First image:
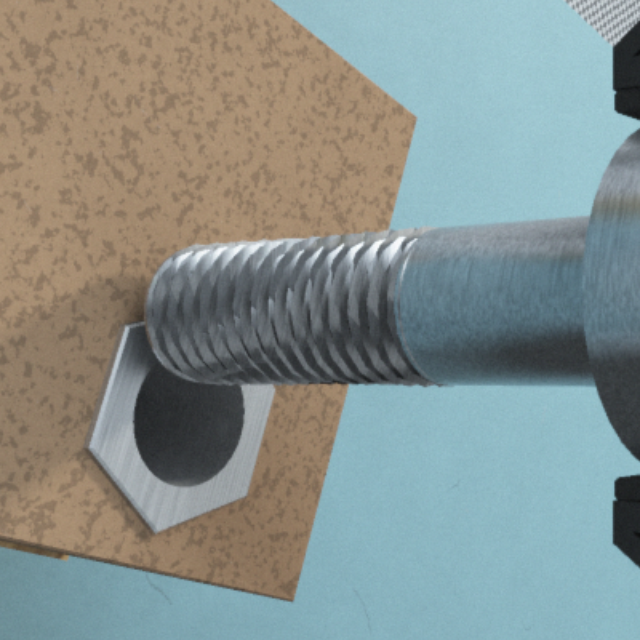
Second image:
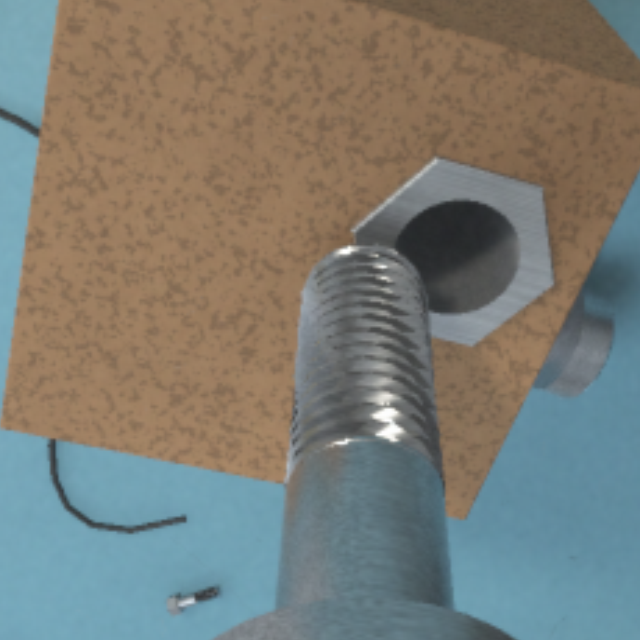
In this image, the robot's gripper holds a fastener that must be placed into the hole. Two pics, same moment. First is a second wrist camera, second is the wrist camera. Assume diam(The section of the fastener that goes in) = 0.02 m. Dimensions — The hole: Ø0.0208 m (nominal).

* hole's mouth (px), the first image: (191, 416)
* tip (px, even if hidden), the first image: (197, 314)
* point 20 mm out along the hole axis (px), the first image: (291, 427)
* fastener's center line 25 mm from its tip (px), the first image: (326, 310)
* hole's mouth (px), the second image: (456, 259)
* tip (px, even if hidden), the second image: (364, 295)
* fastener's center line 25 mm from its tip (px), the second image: (364, 393)
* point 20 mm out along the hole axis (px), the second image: (474, 327)
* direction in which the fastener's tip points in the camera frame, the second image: [0.00, -0.60, 0.80]
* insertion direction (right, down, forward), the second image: [-0.06, -0.58, 0.82]
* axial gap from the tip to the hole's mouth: 4.4 mm
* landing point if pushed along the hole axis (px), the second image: (362, 281)
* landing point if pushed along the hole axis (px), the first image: (176, 313)
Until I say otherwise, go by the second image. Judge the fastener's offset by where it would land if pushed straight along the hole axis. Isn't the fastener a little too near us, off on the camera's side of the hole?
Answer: No
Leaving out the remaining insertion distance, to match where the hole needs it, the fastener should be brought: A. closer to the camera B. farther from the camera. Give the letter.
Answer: A
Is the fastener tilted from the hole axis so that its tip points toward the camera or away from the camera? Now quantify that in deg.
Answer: toward, 1°
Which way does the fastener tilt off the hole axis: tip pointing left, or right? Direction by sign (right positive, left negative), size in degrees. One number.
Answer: 3
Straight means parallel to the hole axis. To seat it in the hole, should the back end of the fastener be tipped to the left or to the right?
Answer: right
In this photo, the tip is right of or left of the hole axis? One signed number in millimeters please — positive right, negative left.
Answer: -15.4
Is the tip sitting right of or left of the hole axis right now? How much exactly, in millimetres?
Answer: left, 15.4 mm
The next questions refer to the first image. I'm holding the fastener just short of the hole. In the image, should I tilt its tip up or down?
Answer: Up
